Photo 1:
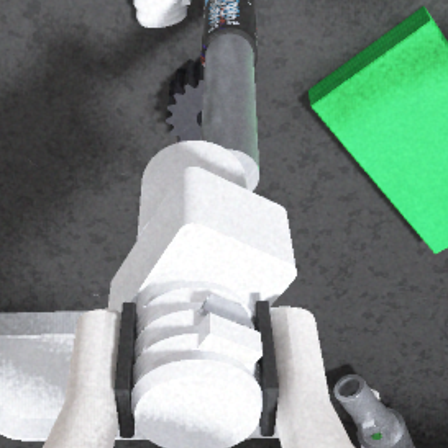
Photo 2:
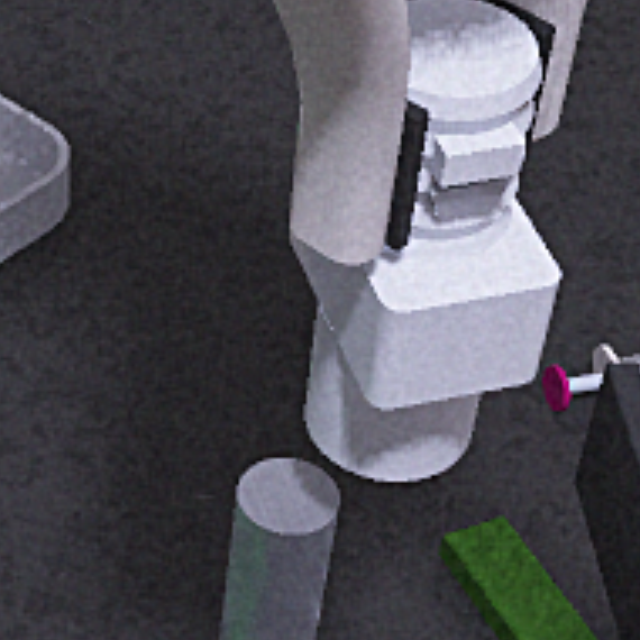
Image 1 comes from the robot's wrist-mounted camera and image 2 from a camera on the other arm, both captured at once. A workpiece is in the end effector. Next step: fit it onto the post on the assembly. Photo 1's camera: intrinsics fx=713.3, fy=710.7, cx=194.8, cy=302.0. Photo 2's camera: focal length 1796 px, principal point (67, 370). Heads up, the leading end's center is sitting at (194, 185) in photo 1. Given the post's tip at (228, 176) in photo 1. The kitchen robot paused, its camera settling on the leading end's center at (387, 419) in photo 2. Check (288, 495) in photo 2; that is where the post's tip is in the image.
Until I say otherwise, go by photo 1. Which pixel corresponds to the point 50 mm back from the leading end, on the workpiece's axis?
(196, 378)

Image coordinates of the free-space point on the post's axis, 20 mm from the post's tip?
(228, 232)

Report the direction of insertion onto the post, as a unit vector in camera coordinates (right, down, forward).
[0.04, -0.69, 0.72]

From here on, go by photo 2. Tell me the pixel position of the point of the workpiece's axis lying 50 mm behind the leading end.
(442, 100)

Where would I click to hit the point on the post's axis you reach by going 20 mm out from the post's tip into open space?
(304, 387)

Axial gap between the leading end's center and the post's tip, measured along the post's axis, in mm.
16 mm

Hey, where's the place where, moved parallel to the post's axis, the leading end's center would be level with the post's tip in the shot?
(371, 503)

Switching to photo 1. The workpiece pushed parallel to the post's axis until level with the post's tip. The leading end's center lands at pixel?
(197, 143)

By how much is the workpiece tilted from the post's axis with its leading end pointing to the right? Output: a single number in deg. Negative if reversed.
-3

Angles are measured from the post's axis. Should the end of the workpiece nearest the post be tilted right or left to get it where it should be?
right

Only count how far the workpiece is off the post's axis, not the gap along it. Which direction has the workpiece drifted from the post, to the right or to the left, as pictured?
It has drifted to the left.

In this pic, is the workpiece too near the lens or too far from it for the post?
Too near

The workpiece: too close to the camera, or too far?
Too close
